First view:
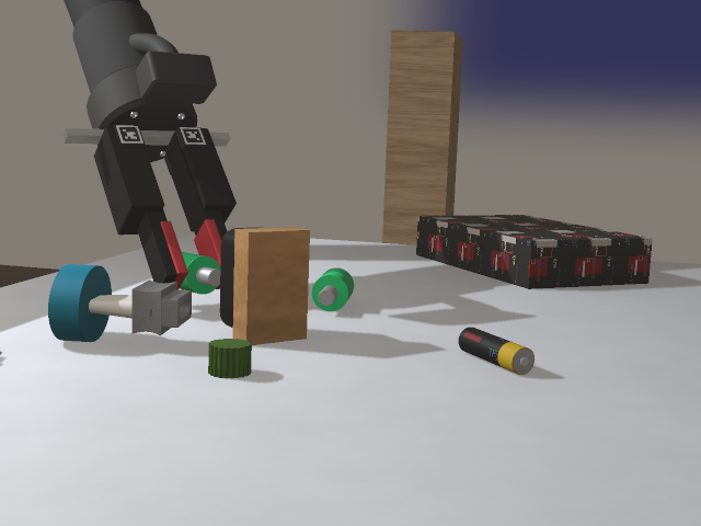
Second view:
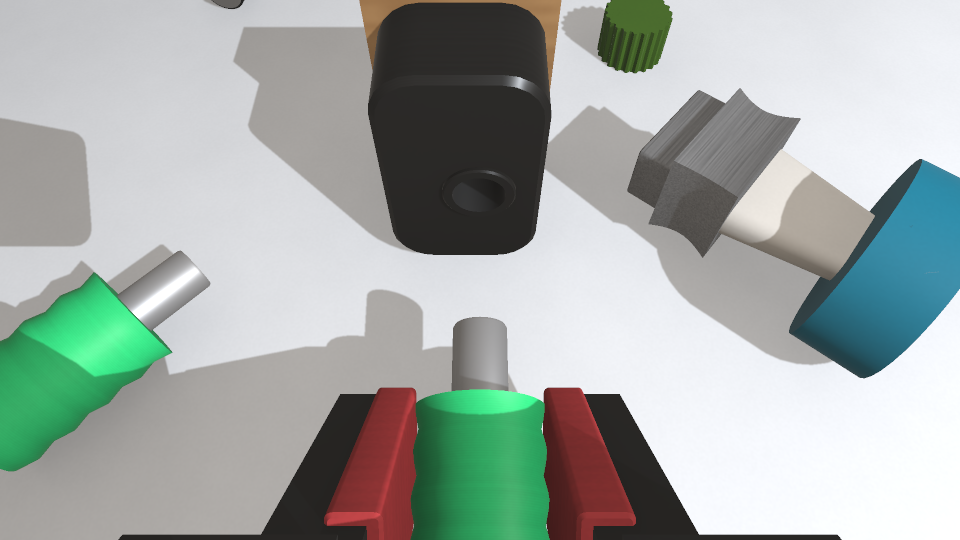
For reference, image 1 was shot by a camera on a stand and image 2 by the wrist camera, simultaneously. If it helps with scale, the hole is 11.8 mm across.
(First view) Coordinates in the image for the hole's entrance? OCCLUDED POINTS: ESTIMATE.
(239, 280)
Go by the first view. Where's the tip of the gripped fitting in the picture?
(215, 277)
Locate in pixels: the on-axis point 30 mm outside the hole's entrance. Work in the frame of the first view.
(216, 272)
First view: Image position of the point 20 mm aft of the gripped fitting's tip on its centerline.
(201, 274)
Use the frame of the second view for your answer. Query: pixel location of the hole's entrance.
(479, 195)
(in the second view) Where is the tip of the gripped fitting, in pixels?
(479, 327)
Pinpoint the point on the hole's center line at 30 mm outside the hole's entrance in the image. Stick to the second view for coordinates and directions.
(478, 319)
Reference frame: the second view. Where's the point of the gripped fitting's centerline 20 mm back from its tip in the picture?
(479, 428)
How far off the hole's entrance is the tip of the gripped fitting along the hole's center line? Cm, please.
3.0 cm
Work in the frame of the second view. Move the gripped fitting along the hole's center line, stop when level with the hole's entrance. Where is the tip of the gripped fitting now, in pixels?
(480, 205)
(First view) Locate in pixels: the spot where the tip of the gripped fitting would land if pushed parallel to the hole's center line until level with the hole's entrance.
(239, 285)
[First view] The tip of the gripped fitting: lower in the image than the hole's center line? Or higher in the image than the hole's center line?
lower
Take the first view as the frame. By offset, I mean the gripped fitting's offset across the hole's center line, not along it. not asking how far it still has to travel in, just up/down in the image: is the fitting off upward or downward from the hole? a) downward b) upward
a
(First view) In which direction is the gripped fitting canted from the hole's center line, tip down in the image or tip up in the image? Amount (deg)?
3 degrees up
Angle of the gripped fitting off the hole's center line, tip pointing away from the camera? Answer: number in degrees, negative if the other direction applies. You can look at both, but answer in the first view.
-1
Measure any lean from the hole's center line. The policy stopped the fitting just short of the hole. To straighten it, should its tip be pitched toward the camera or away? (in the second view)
Its tip should be pitched away from the camera.
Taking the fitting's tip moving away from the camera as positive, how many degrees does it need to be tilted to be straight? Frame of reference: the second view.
3°
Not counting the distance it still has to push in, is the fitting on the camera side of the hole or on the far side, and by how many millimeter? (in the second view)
On the far side, 3 mm.
